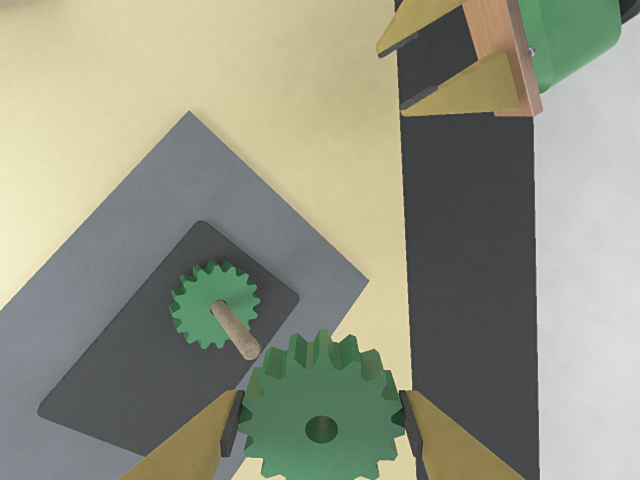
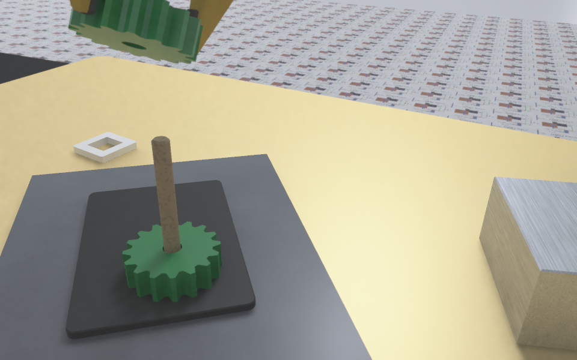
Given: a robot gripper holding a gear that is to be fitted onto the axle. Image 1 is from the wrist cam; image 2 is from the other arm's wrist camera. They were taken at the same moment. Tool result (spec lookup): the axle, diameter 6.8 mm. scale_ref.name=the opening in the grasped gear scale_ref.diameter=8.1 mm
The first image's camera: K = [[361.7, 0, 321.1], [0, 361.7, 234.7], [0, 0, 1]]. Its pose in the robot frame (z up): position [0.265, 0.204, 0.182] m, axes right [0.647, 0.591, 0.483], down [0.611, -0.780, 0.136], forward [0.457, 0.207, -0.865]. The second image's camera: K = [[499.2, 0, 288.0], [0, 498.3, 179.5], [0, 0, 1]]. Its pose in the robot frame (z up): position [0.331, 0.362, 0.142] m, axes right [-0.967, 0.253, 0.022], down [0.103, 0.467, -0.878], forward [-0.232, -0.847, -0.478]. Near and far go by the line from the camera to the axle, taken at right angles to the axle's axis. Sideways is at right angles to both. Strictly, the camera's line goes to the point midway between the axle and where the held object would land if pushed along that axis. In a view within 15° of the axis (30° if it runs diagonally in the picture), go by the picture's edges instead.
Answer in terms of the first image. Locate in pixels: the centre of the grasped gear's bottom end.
(321,396)
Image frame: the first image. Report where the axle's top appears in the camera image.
(252,351)
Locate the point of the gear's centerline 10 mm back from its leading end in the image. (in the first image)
(321,423)
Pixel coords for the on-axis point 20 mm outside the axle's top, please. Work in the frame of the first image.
(273,379)
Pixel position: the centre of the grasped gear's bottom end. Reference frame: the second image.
(134,45)
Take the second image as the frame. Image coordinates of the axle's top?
(160,138)
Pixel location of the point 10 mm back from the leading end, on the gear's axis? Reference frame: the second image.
(140,15)
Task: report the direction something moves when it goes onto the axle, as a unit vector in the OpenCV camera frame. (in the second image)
[-0.02, 0.88, 0.48]
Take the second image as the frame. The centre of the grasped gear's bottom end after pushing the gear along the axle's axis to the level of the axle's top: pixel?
(146,146)
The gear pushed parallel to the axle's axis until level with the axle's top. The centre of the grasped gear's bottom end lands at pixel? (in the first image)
(273,343)
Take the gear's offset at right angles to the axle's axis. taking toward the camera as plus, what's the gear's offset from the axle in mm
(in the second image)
+6 mm
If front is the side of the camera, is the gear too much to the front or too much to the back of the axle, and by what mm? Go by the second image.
Too much to the front, 6 mm.
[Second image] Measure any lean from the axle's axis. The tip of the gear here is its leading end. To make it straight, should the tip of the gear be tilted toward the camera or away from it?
The tip should be tilted 24° away from the camera.
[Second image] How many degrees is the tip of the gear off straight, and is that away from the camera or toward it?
24°, toward the camera
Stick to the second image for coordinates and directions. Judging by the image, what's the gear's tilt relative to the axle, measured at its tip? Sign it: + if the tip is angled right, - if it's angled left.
-18°
